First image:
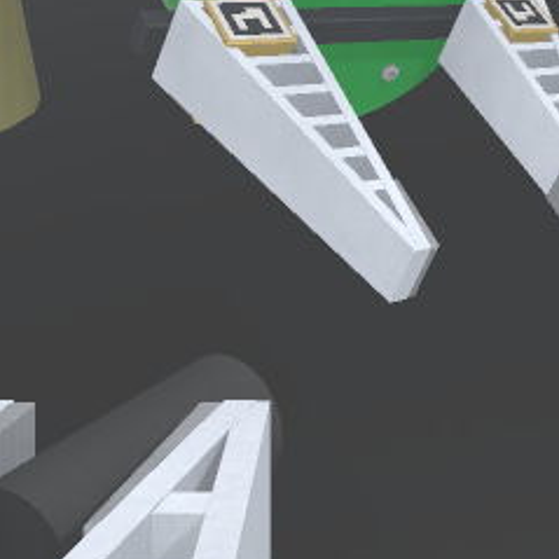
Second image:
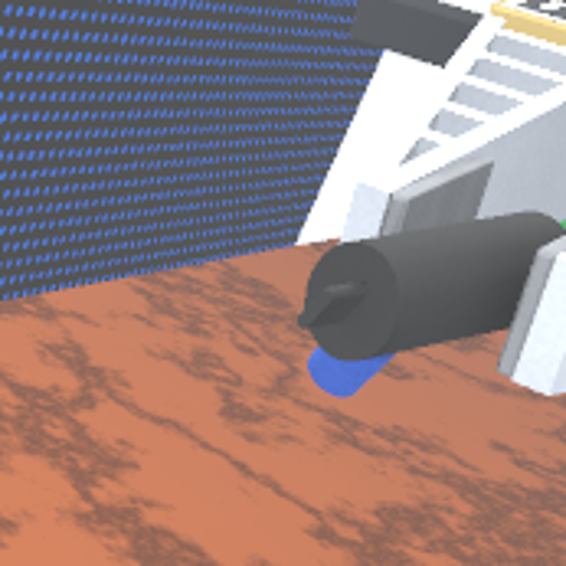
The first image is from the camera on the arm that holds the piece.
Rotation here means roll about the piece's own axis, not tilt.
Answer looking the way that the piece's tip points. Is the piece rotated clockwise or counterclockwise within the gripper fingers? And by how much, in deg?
Counterclockwise, 28°

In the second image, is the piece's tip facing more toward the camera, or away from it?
Toward

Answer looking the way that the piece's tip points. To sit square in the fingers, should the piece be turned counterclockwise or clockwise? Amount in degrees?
Clockwise, 28°

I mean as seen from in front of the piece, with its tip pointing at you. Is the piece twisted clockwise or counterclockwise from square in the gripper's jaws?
Clockwise

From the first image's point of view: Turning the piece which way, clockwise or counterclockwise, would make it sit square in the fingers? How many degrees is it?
Clockwise, 28°
